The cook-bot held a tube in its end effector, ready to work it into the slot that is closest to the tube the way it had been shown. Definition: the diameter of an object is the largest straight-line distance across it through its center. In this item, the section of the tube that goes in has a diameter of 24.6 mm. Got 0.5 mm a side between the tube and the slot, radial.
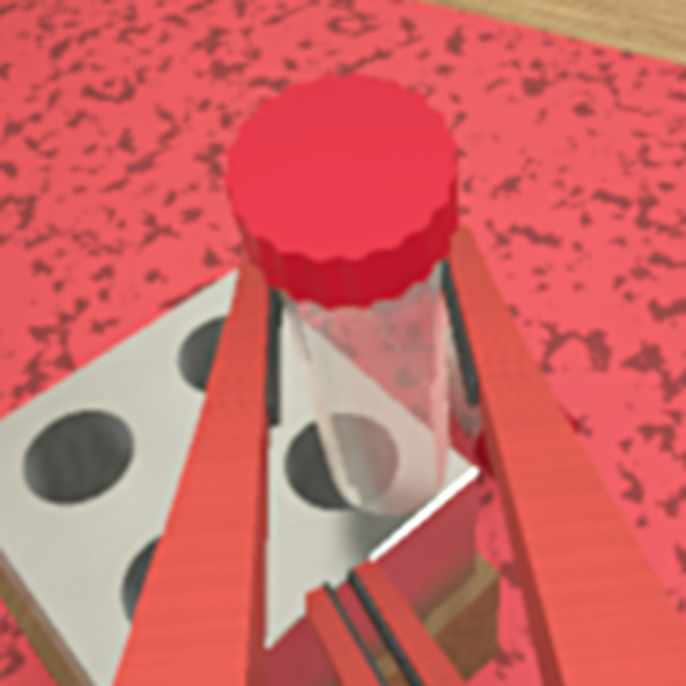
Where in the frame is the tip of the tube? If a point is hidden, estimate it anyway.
[390, 458]

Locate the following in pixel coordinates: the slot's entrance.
[341, 460]

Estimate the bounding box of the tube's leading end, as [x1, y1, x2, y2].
[336, 409, 443, 510]

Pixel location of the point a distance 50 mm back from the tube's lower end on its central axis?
[370, 343]

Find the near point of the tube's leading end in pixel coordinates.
[397, 510]

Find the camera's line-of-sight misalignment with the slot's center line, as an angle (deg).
34°

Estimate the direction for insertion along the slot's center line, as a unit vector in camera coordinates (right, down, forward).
[0.07, 0.72, 0.69]

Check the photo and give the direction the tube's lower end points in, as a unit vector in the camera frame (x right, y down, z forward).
[0.08, 0.57, 0.82]

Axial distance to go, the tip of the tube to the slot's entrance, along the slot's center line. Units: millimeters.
12.4 mm

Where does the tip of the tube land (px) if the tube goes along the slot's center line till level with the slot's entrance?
[393, 491]

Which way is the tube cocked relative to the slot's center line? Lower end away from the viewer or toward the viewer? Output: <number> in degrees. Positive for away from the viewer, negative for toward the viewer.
11

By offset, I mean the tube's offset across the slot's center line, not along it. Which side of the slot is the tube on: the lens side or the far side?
the lens side

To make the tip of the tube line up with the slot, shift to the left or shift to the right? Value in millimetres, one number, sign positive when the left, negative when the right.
10.4

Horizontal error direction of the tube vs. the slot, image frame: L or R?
R
